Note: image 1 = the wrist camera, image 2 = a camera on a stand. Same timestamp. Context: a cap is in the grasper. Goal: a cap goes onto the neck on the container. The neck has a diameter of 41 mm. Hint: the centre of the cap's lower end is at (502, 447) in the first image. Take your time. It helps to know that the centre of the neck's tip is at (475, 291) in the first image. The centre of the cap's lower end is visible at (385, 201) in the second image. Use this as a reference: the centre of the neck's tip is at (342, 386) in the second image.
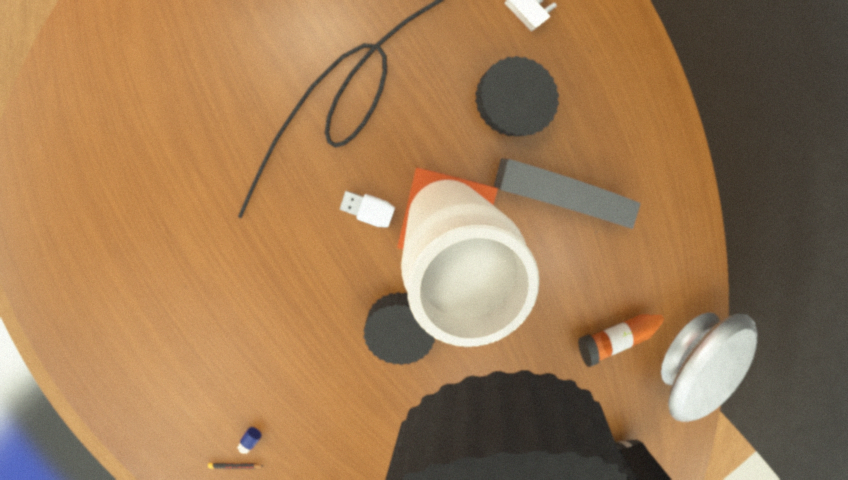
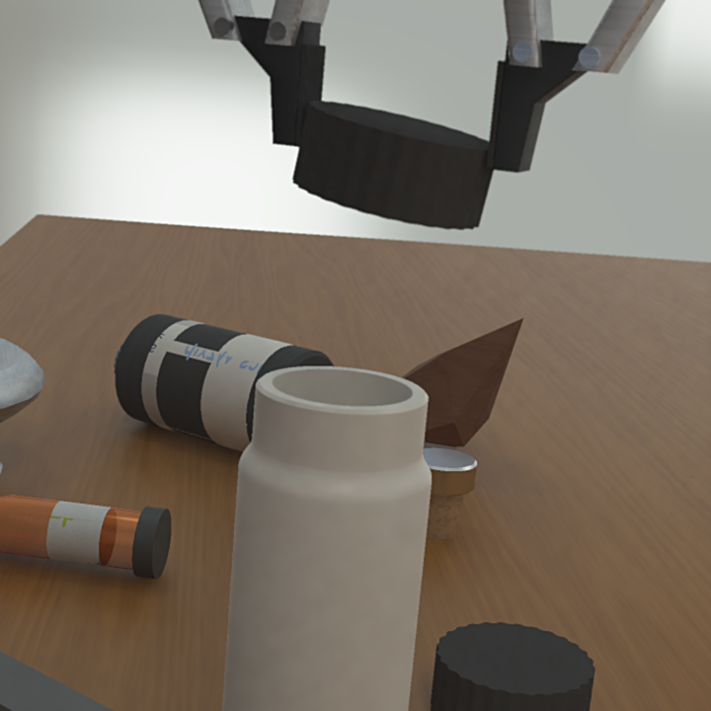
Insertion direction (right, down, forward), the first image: [-0.02, -0.27, 0.96]
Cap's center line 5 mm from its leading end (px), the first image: (503, 464)
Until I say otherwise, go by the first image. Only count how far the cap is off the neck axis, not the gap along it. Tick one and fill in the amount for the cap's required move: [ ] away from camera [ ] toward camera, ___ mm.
Toward camera, 19.3 mm
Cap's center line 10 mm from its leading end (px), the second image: (395, 161)
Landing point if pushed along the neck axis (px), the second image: (370, 370)
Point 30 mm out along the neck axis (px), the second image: (353, 262)
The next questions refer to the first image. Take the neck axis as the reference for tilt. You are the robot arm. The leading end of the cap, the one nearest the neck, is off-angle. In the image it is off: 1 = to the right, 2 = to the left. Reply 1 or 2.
1
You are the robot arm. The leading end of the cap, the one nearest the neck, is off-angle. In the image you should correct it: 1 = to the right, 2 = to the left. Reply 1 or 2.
2
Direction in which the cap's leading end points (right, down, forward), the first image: [0.14, -0.28, 0.95]
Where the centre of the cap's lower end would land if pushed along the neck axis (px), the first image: (475, 346)
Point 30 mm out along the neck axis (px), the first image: (496, 348)
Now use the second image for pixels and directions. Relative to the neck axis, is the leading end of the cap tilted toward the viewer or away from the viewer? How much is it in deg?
3° away
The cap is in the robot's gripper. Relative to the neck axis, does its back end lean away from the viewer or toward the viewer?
Toward
